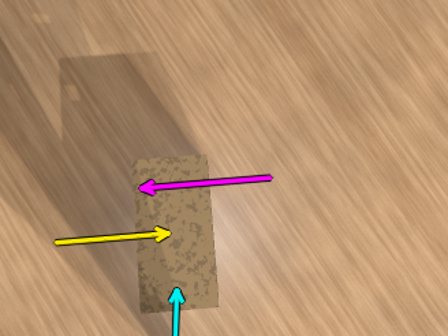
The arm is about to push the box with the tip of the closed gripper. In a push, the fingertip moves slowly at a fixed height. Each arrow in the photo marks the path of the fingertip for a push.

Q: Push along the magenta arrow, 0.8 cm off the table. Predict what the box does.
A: It slides, and turns counterclockwise by about 55° (seen from above).
